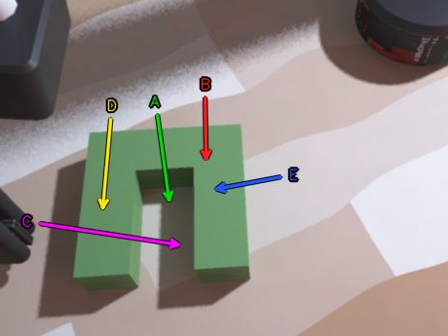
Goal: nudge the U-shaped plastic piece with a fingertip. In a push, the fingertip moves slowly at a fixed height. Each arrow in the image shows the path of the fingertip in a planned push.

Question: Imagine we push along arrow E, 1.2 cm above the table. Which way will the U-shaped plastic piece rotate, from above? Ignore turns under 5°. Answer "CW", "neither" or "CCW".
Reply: neither
